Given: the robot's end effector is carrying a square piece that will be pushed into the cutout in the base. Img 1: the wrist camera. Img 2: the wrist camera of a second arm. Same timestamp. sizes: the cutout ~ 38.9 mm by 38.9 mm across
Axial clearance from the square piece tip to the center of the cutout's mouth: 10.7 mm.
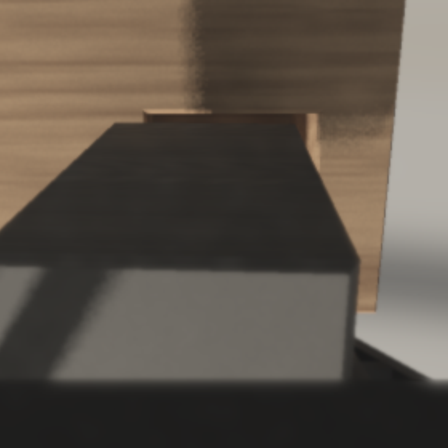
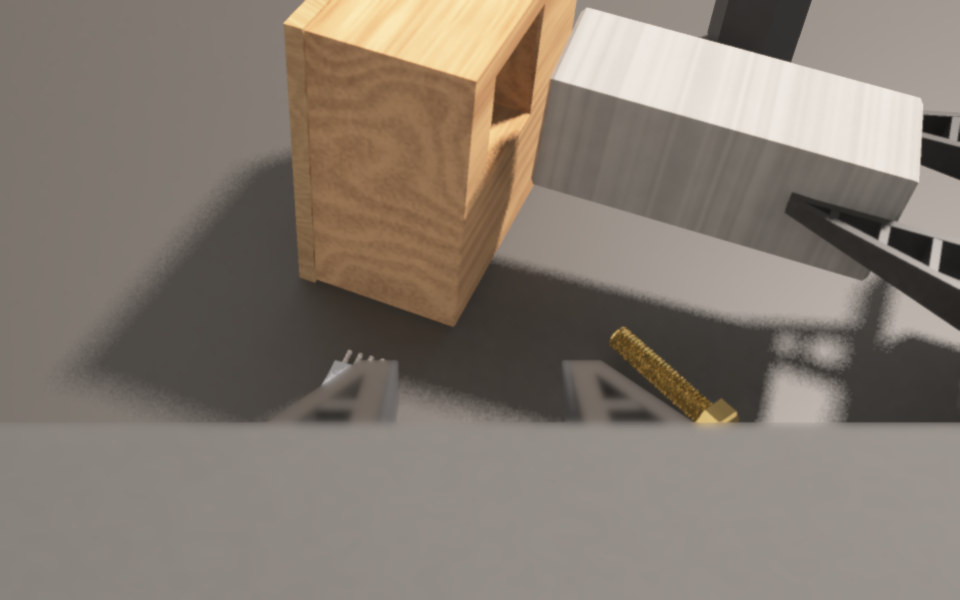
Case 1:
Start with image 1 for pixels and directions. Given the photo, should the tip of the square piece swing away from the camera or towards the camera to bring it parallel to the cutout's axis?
Towards
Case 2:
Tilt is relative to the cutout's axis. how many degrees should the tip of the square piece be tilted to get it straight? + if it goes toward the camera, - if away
+3°
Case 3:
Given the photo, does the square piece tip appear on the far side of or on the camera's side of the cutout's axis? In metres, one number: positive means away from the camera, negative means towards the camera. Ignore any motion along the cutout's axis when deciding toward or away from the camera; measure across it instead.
-0.001
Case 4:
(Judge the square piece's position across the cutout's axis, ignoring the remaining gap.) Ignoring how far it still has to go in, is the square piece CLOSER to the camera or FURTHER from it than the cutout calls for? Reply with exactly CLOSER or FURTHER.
CLOSER
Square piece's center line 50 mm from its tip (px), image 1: (191, 279)
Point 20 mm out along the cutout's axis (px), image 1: (236, 222)
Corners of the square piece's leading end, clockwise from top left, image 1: (121, 126), (288, 128), (281, 288), (124, 284)
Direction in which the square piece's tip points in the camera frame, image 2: [-0.95, -0.29, 0.12]
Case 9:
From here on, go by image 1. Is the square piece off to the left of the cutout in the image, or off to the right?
It's off to the left.
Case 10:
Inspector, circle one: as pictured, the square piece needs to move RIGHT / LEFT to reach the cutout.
Right
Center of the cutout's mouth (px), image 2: (514, 97)
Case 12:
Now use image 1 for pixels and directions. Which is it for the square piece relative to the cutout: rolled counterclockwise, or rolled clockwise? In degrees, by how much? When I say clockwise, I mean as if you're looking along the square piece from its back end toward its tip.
0°
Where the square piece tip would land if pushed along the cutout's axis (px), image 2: (522, 85)
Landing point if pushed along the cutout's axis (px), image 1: (202, 197)
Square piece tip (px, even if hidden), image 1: (203, 209)
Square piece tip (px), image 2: (555, 95)
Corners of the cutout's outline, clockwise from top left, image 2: (543, 7), (529, 113), (485, 185), (496, 77)
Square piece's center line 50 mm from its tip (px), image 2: (719, 141)
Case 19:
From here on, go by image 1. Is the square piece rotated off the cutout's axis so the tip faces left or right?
Right
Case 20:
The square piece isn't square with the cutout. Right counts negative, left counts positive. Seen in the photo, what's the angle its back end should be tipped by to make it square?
-4°
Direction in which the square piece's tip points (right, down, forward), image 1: [0.07, -0.32, 0.94]
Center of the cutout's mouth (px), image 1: (230, 197)
